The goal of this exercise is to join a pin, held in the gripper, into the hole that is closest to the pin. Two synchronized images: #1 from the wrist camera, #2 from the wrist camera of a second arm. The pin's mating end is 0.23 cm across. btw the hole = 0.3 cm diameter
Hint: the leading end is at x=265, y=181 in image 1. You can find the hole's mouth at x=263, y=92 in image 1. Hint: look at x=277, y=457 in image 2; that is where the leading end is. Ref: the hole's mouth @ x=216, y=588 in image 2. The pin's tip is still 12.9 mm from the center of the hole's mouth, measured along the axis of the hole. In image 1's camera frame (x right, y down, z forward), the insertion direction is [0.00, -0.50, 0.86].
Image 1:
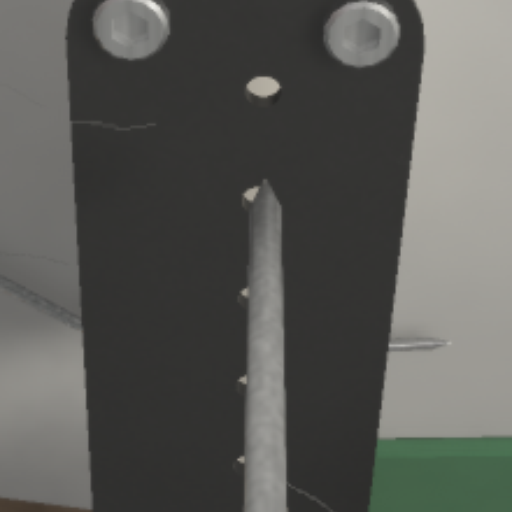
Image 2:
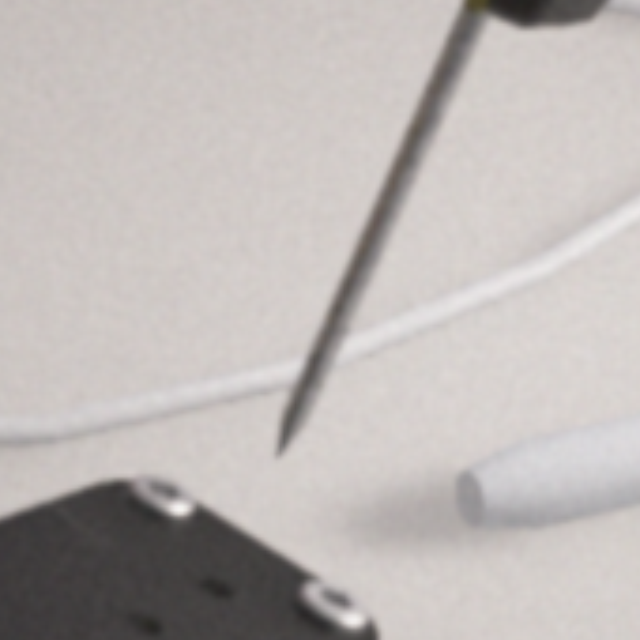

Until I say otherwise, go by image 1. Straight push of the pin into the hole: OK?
Yes. It's lined up and straight, so slide it straight in.
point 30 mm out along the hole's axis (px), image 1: x=262, y=342
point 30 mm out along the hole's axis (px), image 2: x=364, y=256
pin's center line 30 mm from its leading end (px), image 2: x=442, y=84
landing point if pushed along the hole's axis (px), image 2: x=218, y=589
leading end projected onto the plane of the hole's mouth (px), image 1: x=265, y=92

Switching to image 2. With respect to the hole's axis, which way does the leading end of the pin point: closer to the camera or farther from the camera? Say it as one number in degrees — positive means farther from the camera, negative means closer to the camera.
0.0

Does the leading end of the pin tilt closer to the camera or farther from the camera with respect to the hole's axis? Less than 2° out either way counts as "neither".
neither
